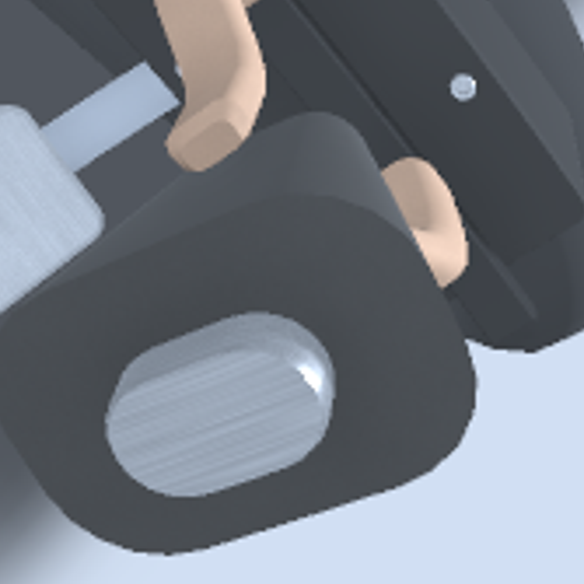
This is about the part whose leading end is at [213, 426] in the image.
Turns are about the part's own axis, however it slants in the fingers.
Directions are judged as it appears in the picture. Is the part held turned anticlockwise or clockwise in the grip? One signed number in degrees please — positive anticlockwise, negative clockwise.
-11.2
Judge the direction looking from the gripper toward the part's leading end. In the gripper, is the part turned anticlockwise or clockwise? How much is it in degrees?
11.2 degrees anticlockwise
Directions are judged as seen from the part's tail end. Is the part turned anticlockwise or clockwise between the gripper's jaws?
Anticlockwise
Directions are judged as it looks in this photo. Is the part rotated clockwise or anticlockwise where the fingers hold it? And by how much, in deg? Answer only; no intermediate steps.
11.2 degrees clockwise
